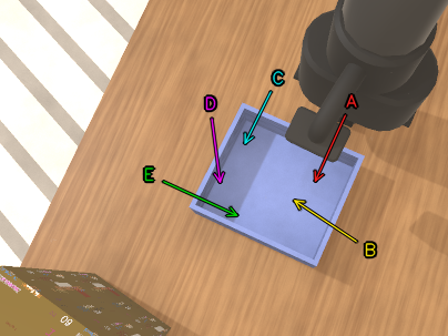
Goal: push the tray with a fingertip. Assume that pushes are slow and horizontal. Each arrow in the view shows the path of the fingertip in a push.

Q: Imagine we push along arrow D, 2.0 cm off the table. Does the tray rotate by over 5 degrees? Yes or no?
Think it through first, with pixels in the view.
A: The push goes from [211, 118] to [220, 182].
In the view, it goes mostly down.
The center of mass is at [277, 186].
The push's line passes left of the center of mass.
Pushing down, left of the center of mass, turns it counterclockwise.
Answer: Yes
